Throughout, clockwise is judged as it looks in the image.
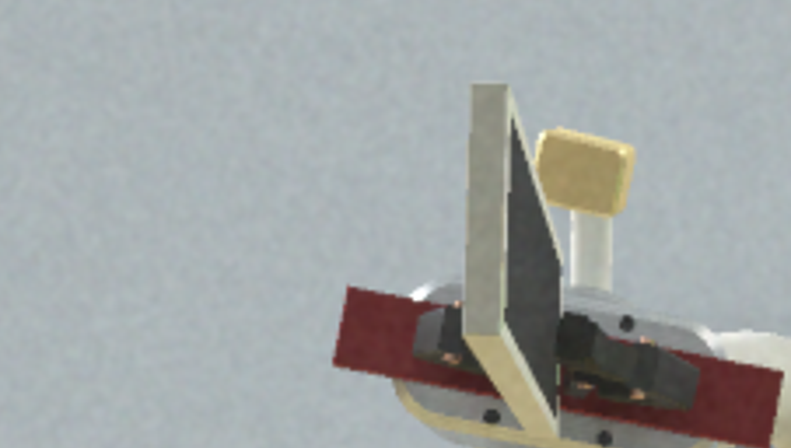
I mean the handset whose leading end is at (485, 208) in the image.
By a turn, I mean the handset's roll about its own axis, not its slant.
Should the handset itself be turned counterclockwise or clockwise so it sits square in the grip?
clockwise
